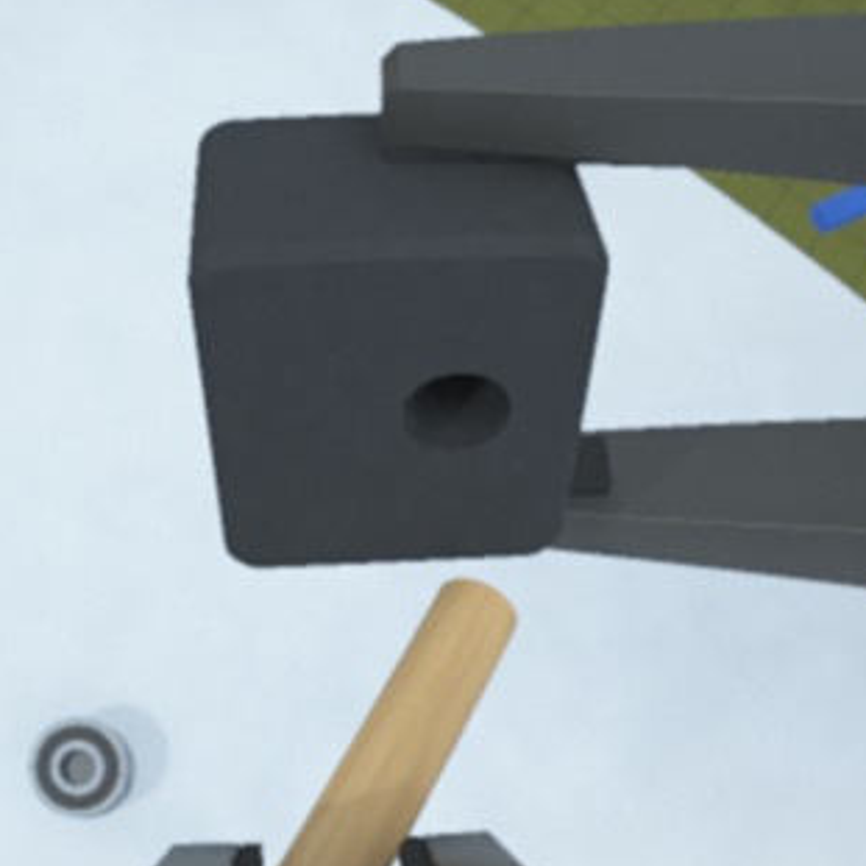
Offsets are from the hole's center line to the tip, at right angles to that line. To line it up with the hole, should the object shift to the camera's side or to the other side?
the camera's side

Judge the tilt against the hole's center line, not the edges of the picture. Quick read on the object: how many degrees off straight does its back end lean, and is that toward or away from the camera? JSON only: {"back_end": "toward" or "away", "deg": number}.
{"back_end": "toward", "deg": 8}

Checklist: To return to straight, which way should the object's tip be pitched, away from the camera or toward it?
The tip should be pitched 8° toward the camera.

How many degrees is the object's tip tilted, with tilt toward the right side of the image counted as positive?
28°
